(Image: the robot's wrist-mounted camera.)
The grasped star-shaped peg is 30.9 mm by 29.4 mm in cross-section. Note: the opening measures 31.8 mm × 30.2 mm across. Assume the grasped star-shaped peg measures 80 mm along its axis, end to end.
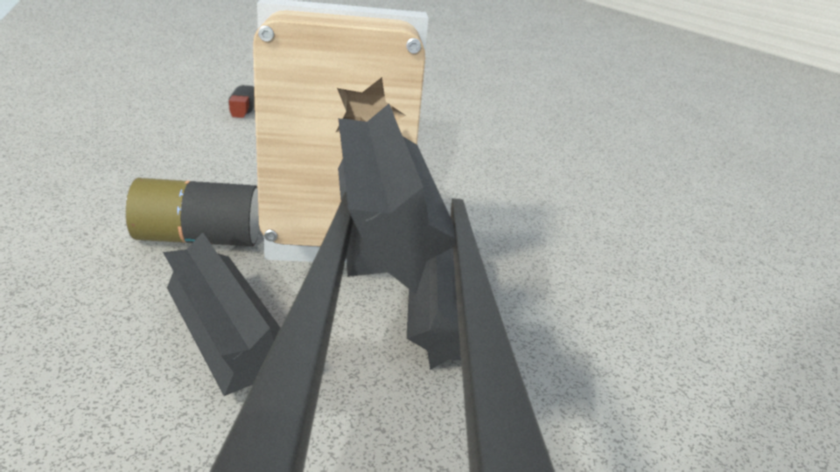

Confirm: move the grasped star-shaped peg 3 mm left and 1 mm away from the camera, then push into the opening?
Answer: No. Tilt the grasped star-shaped peg's tail end 5° left, pivoting on its leading end. Then make that move, and slide it straight in.
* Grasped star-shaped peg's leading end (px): [373, 144]
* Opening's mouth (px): [367, 112]
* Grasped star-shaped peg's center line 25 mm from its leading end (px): [380, 168]
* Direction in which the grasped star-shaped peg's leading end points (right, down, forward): [-0.15, -0.45, 0.88]
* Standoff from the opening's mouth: 41 mm
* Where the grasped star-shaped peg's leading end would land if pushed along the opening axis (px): [373, 110]
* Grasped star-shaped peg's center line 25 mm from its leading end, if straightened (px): [374, 170]
